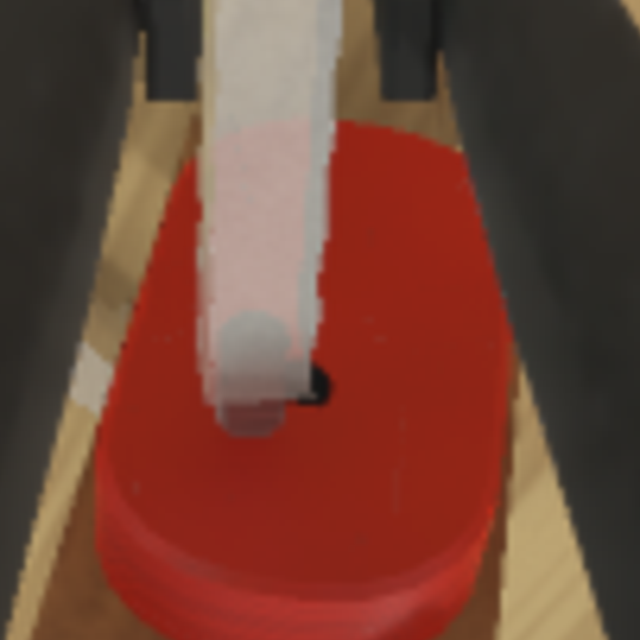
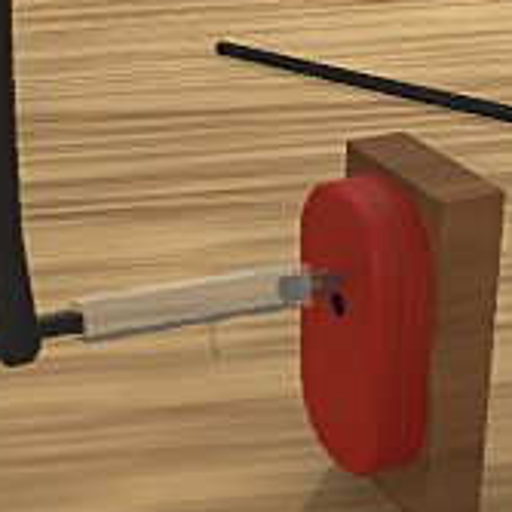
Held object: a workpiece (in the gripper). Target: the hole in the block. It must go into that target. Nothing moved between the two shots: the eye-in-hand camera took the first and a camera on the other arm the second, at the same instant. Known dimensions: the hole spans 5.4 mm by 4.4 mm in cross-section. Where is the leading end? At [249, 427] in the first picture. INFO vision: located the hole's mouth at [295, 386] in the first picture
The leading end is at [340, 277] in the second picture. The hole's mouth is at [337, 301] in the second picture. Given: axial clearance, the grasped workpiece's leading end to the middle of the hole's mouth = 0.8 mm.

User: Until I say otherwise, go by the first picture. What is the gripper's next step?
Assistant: Swing the workpiece's rear end 3 degrees to the far side, pivoting on its leading end. Turn it 17 degrees clockwise, as seen from its rear end. Shift the workpiece 3 mm right and 5 mm to the far side. Then push it straight in.
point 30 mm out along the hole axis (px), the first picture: [333, 67]
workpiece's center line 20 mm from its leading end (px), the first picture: [259, 236]
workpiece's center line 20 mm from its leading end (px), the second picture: [225, 296]
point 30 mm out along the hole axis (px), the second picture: [165, 338]
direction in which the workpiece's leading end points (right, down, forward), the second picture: [0.92, -0.19, 0.34]
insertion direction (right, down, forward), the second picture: [0.93, -0.23, 0.29]
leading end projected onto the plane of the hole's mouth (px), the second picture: [344, 276]
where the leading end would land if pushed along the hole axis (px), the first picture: [249, 435]
